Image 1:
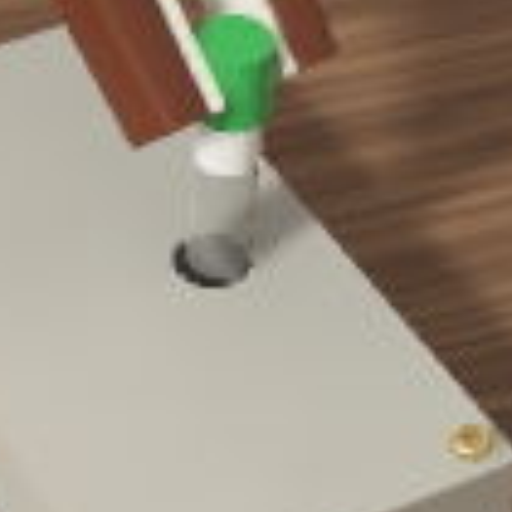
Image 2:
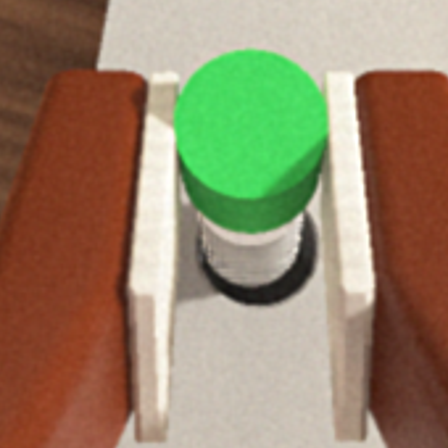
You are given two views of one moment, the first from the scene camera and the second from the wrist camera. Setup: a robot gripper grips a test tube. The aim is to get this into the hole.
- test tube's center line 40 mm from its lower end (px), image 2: (250, 139)
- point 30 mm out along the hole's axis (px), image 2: (258, 175)
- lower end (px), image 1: (218, 259)
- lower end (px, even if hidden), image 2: (250, 239)
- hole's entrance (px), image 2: (257, 246)
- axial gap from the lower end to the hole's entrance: 0 mm
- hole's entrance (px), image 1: (212, 259)
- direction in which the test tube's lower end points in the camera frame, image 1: [-0.04, 0.78, 0.62]
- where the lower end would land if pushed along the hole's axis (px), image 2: (250, 239)
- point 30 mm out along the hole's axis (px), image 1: (223, 116)
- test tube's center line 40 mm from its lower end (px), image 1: (233, 65)
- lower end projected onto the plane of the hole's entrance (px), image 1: (218, 260)
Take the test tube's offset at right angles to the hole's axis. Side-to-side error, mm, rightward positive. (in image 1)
1 mm
